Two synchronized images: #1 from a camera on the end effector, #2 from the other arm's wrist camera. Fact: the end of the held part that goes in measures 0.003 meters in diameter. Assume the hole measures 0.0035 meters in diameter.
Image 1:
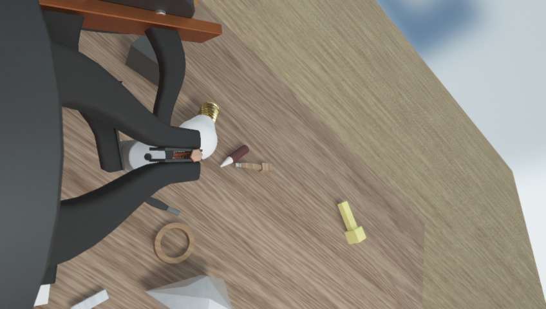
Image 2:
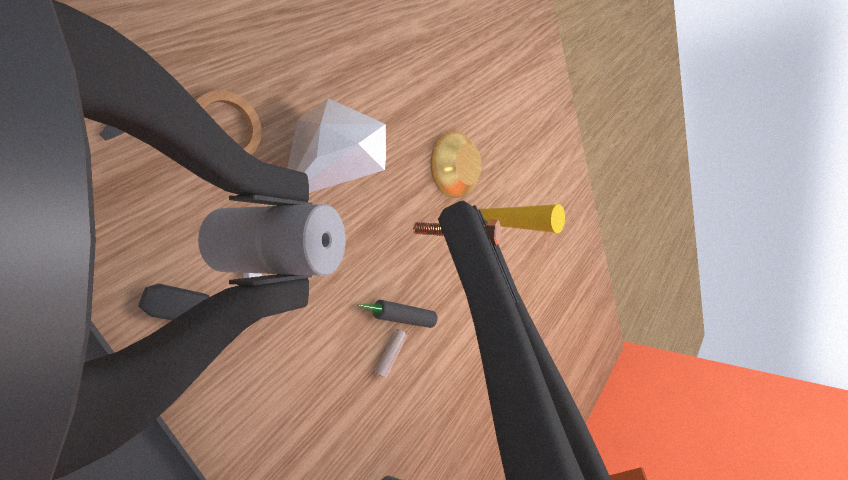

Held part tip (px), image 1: x=176, y=155
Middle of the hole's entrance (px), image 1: x=148, y=156
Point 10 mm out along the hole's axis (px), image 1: x=157, y=156
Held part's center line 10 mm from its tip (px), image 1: x=186, y=155
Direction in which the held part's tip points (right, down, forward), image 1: [-0.68, 0.00, 0.74]
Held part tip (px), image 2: x=415, y=227
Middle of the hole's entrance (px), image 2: x=327, y=240
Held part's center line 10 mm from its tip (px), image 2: x=458, y=230
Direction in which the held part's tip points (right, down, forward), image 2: [-0.92, -0.06, 0.38]
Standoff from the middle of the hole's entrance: 23.9 mm
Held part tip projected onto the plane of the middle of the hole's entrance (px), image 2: x=326, y=229
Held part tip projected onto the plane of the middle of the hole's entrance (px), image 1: x=153, y=154

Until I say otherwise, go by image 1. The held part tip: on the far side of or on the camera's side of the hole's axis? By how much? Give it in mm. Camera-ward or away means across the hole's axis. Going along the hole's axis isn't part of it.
2.6 mm to the far side

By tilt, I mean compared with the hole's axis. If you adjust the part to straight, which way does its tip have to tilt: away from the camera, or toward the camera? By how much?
Toward the camera, 4 degrees

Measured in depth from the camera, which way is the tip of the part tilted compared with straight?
Away from the camera

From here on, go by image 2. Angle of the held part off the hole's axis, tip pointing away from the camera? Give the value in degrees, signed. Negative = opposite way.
+1

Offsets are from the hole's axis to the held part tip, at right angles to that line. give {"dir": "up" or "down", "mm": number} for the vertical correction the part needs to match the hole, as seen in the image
{"dir": "down", "mm": 2.7}

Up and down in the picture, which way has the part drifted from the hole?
Up
